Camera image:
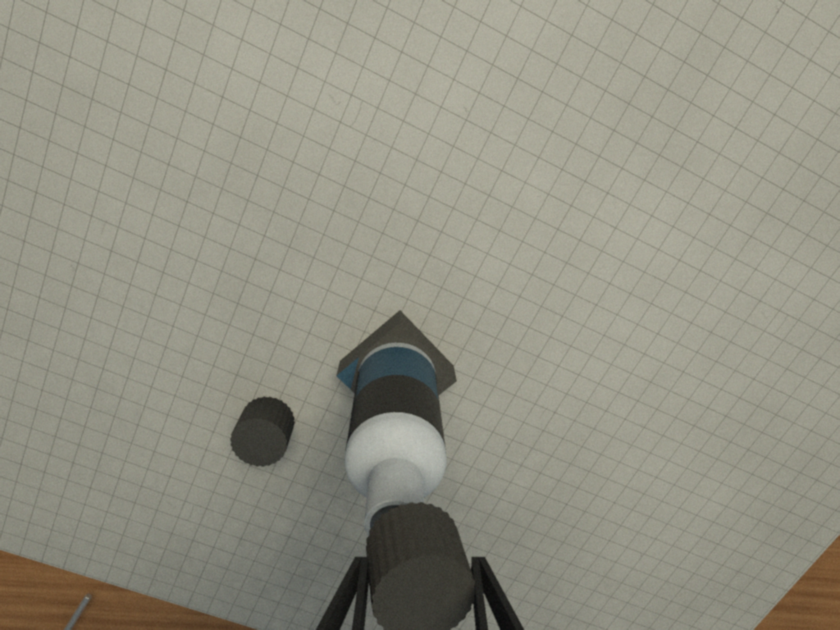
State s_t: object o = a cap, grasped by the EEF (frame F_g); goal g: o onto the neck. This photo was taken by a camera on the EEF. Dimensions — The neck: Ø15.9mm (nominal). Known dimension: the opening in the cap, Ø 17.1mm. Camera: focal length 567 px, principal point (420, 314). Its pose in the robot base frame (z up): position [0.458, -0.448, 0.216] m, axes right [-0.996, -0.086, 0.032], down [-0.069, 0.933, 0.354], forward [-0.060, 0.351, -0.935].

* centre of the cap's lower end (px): (412, 541)
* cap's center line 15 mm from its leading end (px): (422, 588)
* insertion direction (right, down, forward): [-0.03, -0.35, 0.93]
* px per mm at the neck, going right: 3.8

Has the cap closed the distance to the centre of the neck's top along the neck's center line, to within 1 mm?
no
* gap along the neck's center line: 8.6 mm
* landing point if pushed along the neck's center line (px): (411, 517)

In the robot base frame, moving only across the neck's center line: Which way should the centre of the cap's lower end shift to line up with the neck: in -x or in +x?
+x

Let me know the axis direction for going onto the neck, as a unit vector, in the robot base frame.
[0.00, 0.00, -1.00]

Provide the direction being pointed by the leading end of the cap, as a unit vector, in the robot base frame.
[0.12, 0.05, -0.99]

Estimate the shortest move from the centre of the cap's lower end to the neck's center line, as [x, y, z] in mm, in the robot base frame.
[4.2, 2.7, 0.0]

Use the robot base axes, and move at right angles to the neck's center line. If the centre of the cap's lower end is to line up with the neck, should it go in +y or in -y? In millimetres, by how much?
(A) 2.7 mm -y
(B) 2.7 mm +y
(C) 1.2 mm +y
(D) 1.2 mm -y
B

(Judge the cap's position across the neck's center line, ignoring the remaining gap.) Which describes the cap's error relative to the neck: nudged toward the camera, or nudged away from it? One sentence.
It's nudged toward the camera.

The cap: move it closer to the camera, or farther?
Farther

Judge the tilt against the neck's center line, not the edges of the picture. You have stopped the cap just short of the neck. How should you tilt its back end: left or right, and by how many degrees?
Left, 7°
